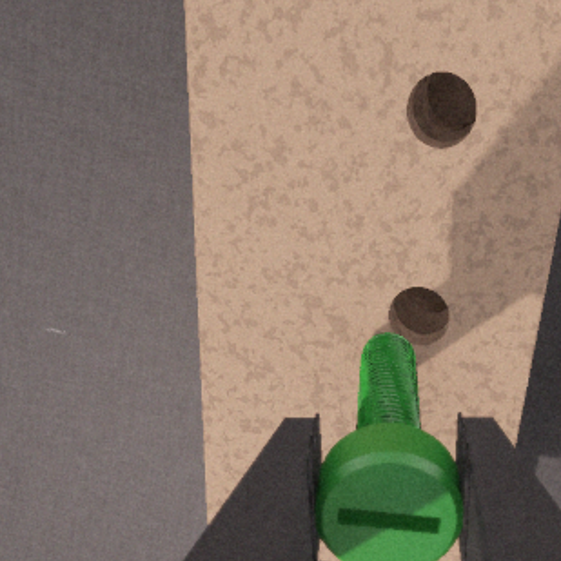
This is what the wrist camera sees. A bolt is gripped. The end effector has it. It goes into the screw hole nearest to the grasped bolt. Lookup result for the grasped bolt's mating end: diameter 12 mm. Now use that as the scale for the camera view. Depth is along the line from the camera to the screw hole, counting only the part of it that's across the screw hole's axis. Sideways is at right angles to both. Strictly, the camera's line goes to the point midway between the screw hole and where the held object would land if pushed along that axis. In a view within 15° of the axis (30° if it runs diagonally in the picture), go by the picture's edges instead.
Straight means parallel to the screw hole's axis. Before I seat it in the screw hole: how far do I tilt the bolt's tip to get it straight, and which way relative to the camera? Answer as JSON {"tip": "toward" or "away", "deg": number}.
{"tip": "toward", "deg": 4}
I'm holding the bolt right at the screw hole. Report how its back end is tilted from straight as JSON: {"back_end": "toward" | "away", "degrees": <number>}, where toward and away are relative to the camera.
{"back_end": "toward", "degrees": 4}
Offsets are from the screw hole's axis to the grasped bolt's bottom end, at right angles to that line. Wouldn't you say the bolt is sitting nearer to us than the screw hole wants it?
No
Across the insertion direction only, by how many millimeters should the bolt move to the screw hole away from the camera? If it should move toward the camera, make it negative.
-11 mm
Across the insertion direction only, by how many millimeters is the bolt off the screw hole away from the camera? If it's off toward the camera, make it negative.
+11 mm
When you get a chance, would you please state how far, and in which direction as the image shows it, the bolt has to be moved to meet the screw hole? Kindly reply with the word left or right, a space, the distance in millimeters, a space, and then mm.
right 2 mm
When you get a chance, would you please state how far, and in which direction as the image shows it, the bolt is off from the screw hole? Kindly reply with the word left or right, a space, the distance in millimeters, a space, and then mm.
left 2 mm
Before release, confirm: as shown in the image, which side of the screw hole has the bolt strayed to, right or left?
Left
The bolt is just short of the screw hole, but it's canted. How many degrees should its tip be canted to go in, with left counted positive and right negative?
-10°
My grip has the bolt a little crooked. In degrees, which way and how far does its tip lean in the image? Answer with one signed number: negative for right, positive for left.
10°
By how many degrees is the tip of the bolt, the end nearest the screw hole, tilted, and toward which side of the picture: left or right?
10° to the left
